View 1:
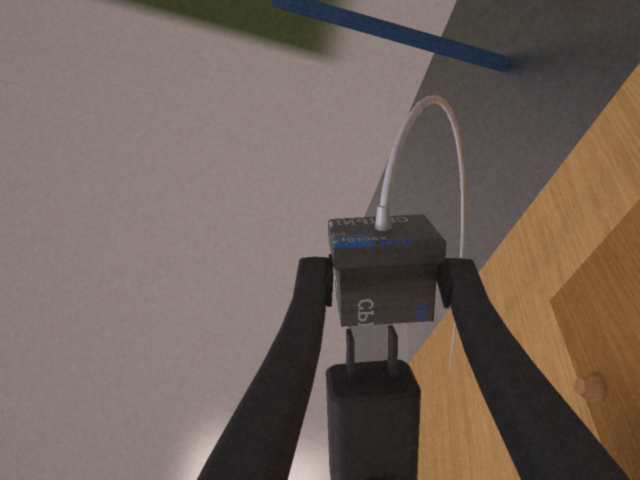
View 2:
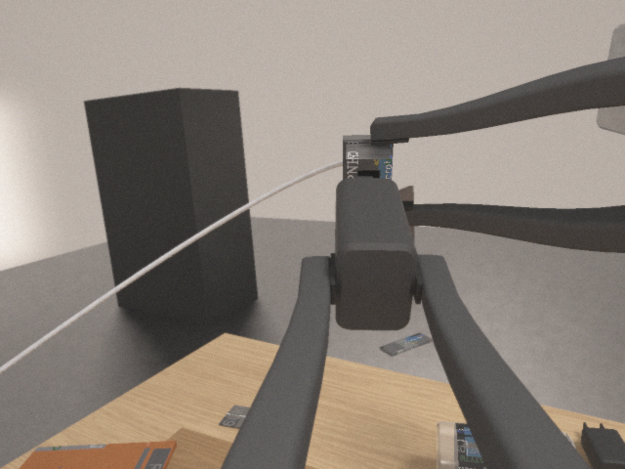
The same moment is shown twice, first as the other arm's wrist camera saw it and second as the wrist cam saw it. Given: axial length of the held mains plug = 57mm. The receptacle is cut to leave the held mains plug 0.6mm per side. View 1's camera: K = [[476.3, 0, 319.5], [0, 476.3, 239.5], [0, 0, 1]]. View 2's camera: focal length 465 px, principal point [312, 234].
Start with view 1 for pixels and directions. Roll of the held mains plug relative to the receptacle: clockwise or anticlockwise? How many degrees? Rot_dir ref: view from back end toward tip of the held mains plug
Clockwise, 1.8°
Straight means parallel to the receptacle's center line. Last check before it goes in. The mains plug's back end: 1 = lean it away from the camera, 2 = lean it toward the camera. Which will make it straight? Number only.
1
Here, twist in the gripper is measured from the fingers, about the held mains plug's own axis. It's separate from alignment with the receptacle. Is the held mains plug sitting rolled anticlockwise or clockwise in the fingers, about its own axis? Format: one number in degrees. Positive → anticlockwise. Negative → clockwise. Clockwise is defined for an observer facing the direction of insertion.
-1.8
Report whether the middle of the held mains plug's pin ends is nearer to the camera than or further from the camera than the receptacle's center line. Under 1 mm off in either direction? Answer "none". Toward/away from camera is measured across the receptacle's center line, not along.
Further
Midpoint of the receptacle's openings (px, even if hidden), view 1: [381, 308]
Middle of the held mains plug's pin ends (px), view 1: [371, 331]
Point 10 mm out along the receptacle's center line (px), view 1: [381, 338]
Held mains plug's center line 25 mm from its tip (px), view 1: [371, 402]
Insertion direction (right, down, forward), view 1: [-0.03, -0.93, -0.37]
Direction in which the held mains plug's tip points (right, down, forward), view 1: [-0.04, -0.94, -0.33]
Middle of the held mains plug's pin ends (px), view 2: [362, 194]
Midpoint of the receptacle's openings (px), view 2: [368, 190]
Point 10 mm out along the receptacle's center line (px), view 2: [368, 202]
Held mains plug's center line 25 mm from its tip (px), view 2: [367, 229]
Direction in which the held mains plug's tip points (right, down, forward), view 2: [0.04, -0.50, 0.87]
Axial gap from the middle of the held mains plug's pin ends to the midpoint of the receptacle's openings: 9.0 mm
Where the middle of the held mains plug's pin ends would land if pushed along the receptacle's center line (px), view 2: [362, 184]
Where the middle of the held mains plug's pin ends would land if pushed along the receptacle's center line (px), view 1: [371, 304]
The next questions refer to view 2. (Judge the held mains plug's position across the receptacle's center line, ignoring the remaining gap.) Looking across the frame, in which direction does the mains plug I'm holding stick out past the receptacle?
To the left.
